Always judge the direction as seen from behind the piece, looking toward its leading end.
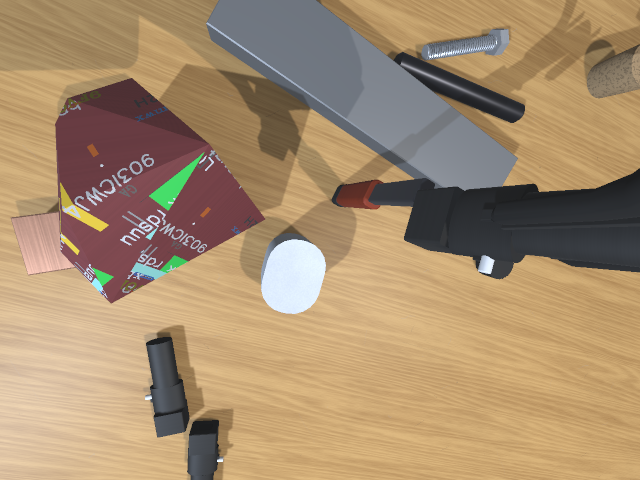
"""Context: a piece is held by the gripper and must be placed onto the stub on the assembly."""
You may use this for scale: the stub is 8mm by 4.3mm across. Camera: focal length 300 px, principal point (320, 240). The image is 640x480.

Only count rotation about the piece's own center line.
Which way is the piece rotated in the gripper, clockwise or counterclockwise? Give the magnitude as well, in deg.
Counterclockwise, 8 degrees

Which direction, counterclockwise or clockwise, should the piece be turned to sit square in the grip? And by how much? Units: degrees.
Clockwise, 8 degrees
